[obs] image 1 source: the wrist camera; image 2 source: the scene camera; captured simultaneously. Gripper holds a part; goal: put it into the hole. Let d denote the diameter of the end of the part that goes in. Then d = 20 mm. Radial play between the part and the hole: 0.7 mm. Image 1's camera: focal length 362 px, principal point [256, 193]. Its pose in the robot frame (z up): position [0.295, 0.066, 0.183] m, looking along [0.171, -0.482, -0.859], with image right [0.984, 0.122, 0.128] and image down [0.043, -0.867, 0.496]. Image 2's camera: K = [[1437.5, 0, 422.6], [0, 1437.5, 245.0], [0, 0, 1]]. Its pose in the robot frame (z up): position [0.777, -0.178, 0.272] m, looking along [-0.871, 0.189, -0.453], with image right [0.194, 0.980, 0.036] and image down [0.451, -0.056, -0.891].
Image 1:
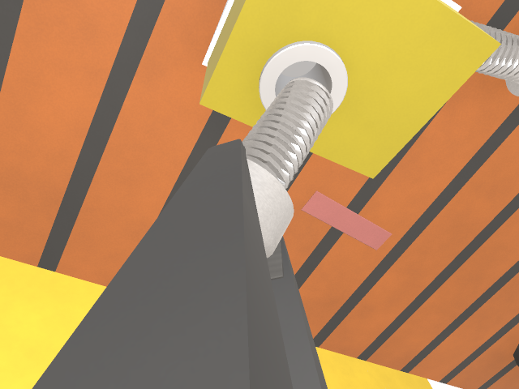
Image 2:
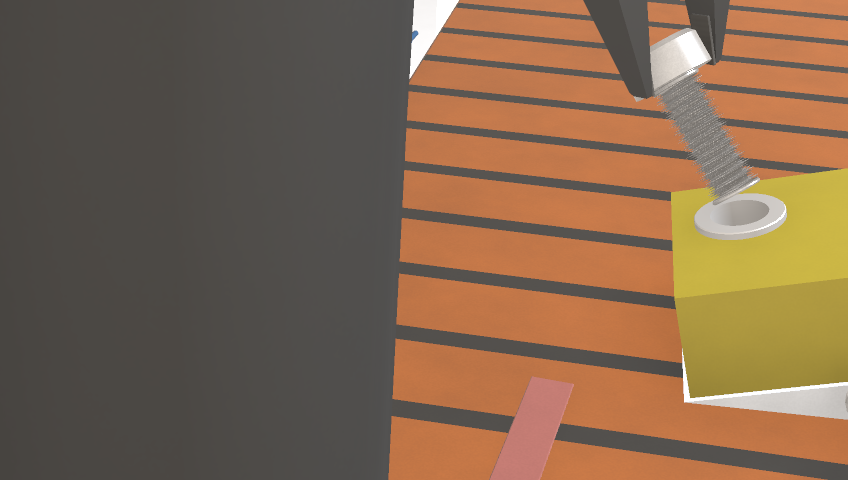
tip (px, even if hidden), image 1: [308, 100]
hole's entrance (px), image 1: [303, 88]
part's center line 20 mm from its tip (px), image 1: [284, 135]
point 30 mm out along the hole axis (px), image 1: [313, 133]
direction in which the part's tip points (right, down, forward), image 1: [0.46, -0.71, 0.53]
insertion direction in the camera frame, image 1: [-0.02, -0.68, 0.73]
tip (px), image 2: [737, 193]
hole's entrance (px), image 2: [739, 212]
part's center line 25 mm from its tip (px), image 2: [703, 133]
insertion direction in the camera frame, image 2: [0.21, 0.89, 0.41]
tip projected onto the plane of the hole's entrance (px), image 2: [739, 213]
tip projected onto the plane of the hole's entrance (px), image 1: [305, 89]
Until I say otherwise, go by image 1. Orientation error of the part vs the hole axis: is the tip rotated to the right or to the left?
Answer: right
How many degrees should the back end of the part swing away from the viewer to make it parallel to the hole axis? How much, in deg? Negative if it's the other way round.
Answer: -1
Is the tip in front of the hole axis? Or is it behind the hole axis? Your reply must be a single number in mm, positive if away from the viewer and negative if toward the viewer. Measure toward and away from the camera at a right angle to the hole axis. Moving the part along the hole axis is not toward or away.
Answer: 0.6
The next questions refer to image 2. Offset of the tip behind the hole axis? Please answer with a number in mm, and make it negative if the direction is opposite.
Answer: -0.9
